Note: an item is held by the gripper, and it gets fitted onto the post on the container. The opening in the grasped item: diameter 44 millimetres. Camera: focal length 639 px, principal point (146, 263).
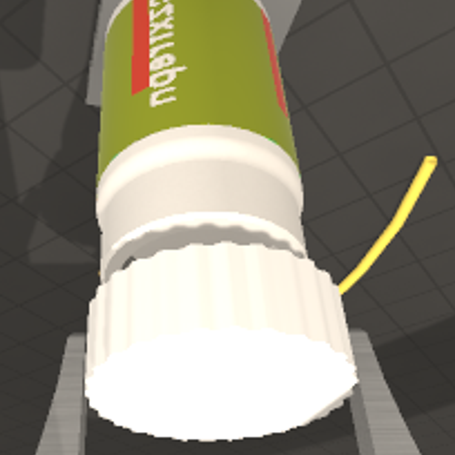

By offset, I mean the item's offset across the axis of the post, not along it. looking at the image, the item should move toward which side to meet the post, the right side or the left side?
the left side
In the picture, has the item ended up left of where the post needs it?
No
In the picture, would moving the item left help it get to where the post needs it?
Yes
